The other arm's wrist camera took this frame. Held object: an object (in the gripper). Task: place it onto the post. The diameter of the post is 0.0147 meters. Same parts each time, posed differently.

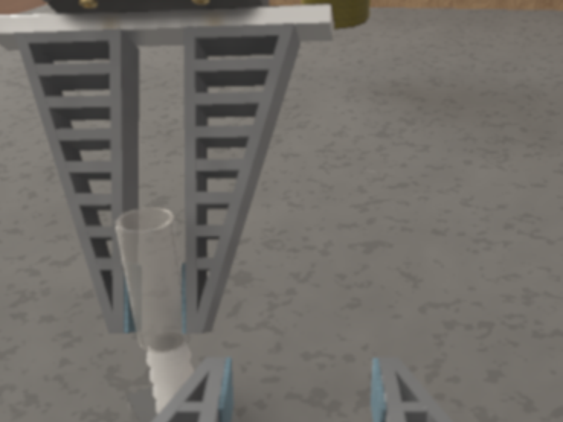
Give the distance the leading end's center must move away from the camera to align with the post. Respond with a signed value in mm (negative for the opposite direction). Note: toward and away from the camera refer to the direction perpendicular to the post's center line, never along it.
0
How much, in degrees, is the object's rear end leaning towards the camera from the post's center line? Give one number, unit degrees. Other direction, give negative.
0
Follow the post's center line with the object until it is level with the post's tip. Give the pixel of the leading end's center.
[165, 341]
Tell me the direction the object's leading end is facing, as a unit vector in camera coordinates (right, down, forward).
[0.05, 0.85, 0.53]

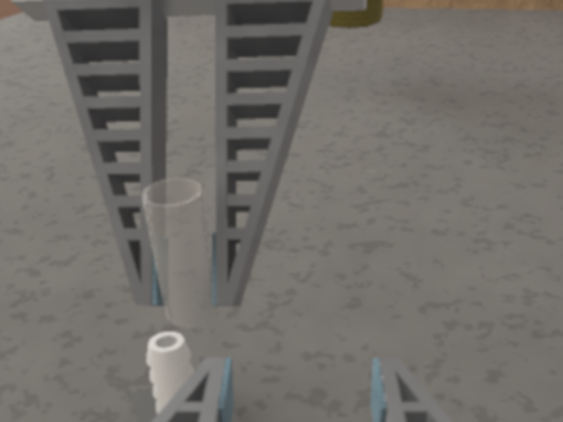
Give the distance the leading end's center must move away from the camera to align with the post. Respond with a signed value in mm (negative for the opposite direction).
2
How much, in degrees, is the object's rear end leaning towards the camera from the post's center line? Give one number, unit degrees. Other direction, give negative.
5
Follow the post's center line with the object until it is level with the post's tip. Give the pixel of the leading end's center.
[197, 340]
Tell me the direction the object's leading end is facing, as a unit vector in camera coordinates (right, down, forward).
[0.05, 0.80, 0.60]

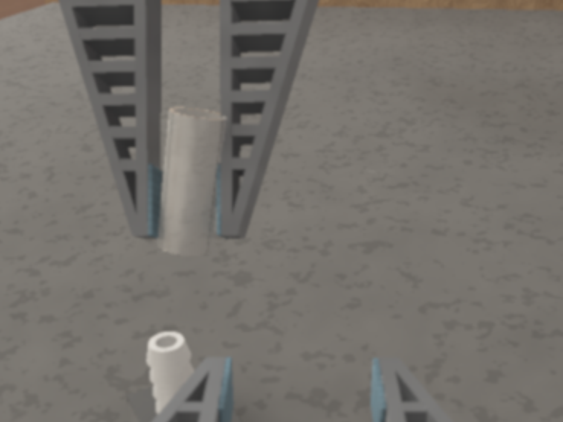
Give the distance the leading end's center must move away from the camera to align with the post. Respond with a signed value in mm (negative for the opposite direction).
-10
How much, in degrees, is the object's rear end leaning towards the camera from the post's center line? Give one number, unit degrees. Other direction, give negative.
-7
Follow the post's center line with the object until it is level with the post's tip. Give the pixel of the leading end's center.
[195, 320]
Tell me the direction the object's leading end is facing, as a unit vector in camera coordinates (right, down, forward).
[-0.15, 0.91, 0.37]

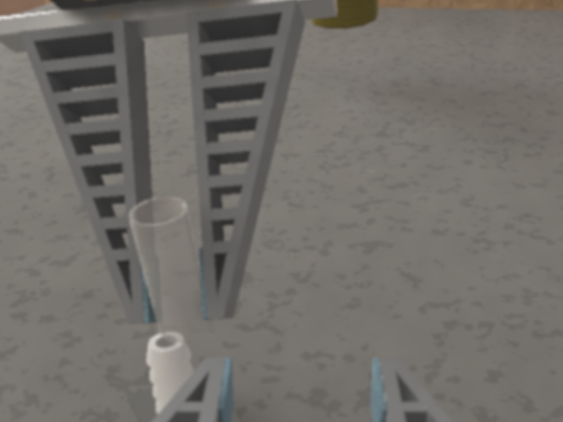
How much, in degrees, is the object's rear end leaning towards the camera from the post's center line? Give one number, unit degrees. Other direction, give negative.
4
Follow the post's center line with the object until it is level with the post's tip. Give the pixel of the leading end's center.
[188, 340]
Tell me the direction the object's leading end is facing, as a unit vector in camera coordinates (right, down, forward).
[0.09, 0.80, 0.60]

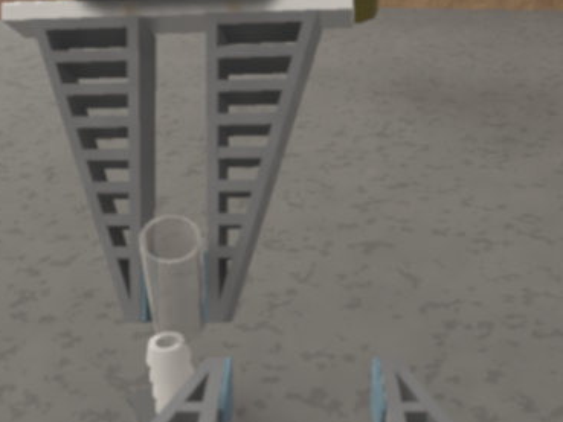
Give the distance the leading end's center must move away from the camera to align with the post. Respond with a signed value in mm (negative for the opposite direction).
0
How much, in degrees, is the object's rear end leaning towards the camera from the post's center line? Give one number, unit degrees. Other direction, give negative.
25
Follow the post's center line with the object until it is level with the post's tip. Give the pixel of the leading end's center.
[183, 338]
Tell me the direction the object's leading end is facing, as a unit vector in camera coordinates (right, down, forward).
[-0.07, 0.55, 0.83]

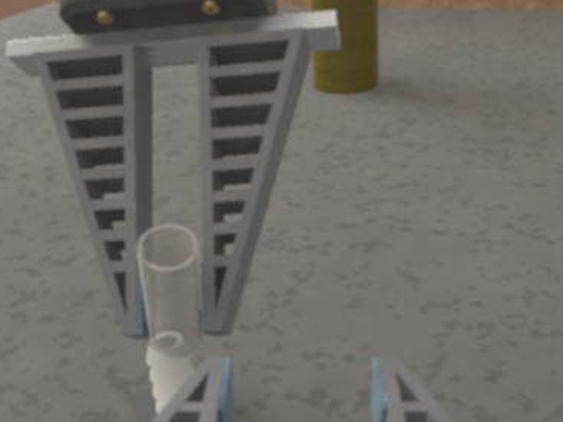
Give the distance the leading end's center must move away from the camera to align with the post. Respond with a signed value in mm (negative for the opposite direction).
3
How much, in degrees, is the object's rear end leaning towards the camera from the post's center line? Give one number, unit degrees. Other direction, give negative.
22
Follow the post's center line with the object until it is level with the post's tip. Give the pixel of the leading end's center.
[178, 344]
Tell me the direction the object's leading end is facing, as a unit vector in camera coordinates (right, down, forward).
[-0.07, 0.61, 0.79]

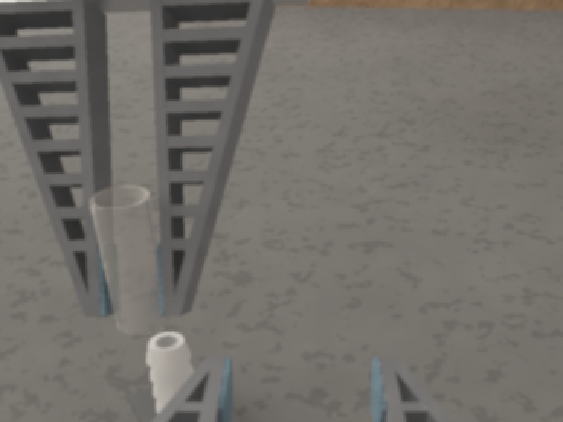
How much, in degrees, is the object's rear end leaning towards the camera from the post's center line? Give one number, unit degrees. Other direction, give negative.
0
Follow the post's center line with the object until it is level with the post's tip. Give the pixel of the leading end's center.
[148, 343]
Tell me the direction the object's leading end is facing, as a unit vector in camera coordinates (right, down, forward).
[0.05, 0.85, 0.53]

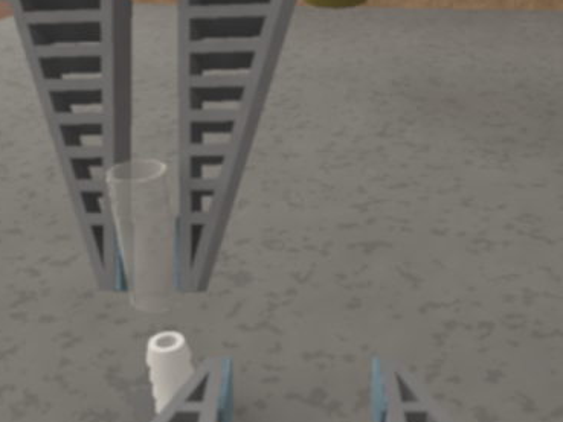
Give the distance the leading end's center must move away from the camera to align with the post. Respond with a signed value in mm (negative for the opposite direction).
0
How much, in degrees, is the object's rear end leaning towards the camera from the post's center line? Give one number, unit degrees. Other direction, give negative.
0
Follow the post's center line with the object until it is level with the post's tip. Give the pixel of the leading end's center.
[166, 341]
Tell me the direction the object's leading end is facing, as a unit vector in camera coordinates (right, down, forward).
[0.05, 0.85, 0.53]
